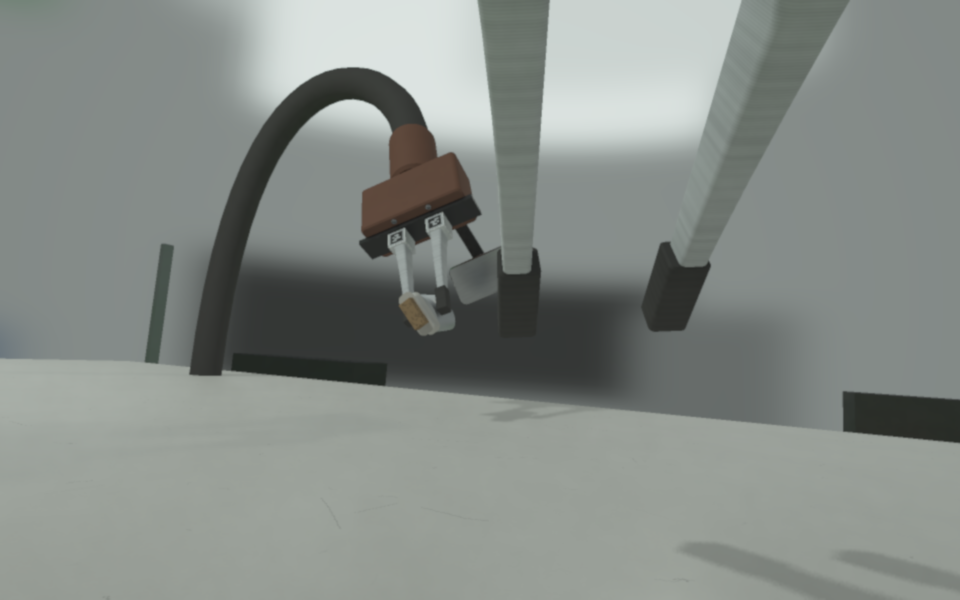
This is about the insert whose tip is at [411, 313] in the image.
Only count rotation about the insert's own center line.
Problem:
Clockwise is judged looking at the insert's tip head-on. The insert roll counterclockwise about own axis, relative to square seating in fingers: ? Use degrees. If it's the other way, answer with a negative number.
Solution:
16

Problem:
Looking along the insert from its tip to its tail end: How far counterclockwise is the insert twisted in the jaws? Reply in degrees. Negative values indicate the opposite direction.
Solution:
16
